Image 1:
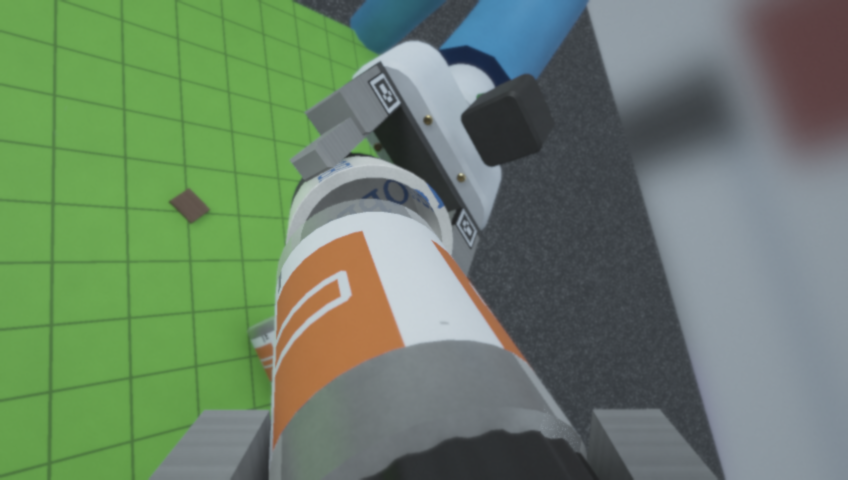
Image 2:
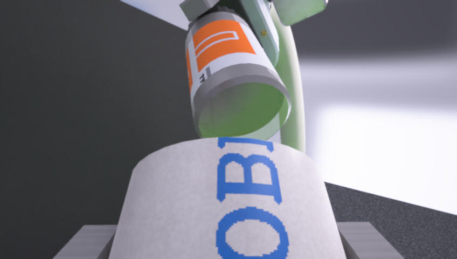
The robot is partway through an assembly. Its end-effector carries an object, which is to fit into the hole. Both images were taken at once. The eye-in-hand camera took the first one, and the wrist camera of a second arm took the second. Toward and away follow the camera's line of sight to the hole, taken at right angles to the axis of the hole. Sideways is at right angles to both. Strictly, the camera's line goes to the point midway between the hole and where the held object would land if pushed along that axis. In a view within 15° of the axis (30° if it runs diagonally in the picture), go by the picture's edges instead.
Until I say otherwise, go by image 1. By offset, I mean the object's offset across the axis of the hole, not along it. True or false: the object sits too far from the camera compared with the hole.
False
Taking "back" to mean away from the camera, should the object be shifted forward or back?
back
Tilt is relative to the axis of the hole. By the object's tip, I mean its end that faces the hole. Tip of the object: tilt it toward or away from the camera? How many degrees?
Away, 11°
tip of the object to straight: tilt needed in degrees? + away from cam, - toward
+11°
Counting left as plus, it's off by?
6 mm
